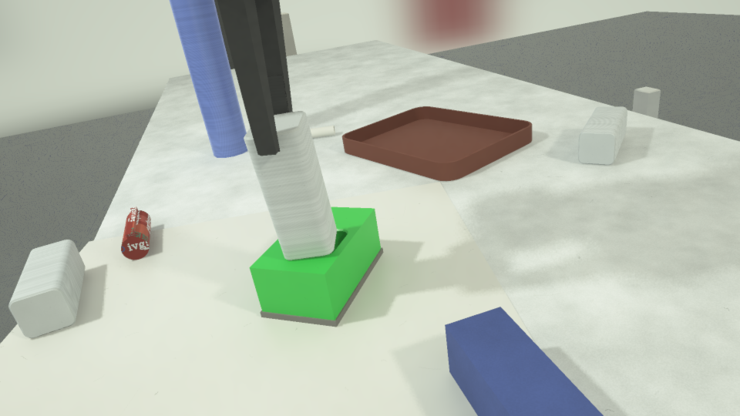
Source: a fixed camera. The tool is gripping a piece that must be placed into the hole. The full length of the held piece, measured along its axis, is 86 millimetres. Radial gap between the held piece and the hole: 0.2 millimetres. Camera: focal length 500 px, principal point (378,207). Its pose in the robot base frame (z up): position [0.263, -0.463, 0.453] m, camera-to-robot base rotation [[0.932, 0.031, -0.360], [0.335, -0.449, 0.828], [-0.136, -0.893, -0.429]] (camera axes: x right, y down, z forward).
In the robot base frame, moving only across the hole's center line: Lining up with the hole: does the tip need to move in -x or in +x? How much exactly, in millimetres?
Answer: +x, 0.3 mm
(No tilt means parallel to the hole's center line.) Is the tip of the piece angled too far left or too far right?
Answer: Too far right
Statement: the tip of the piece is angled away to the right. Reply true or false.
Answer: true
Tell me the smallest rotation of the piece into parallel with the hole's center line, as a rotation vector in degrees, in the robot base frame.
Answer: [-6, 1, 0]
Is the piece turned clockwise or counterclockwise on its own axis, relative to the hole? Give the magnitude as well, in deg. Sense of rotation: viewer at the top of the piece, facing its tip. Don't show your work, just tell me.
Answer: Counterclockwise, 18°
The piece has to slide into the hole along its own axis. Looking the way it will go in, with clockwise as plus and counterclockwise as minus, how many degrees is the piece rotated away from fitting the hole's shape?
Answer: -18°
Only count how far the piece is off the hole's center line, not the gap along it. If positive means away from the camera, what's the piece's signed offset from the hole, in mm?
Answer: -6.3 mm
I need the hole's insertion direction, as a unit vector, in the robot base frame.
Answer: [0.00, 0.00, -1.00]
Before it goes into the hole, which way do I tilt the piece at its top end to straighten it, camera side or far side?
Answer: Far side
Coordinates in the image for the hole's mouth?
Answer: (317,241)
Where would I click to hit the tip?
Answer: (311,244)
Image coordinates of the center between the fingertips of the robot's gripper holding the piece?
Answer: (278,144)
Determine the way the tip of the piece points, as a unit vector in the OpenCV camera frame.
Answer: [0.18, 0.84, 0.51]
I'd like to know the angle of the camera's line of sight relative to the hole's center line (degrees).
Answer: 62°
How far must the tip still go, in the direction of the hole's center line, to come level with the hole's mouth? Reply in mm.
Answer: 2.0 mm
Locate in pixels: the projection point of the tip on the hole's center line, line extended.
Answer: (317,238)
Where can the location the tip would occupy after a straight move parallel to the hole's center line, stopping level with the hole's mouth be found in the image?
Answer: (312,246)
